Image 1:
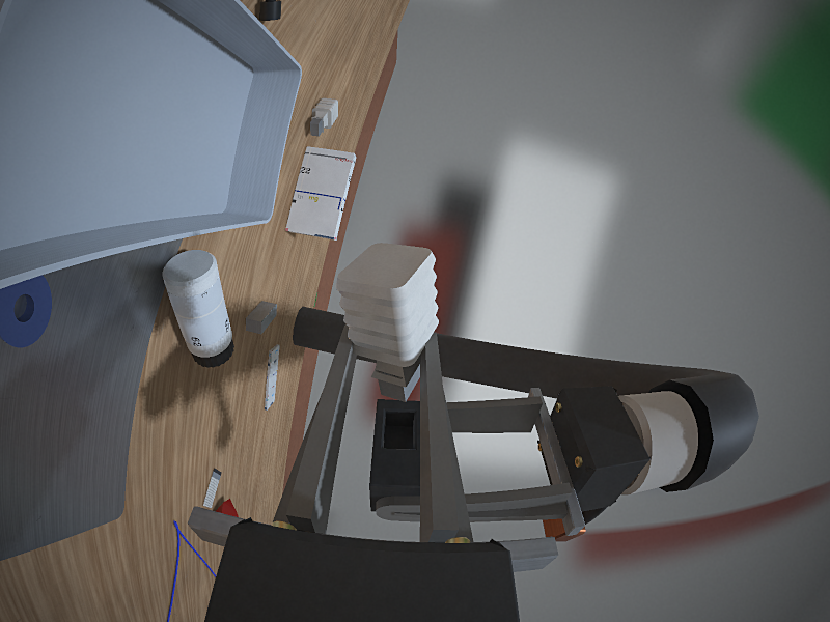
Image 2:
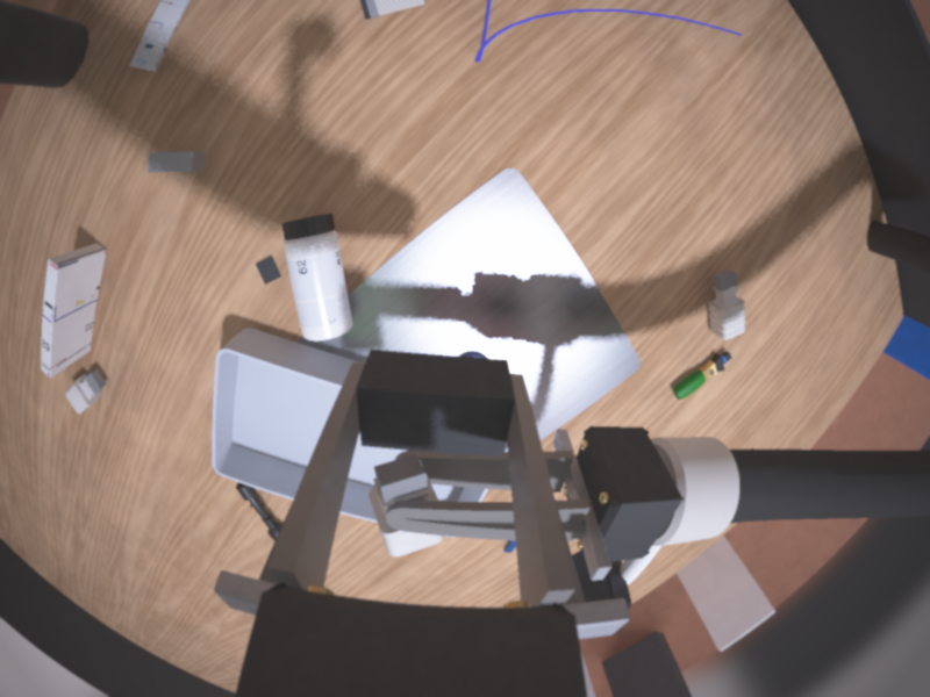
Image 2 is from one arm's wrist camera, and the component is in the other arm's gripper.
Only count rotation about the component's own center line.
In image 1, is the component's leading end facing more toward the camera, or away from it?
Away
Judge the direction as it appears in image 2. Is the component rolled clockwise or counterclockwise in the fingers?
Counterclockwise
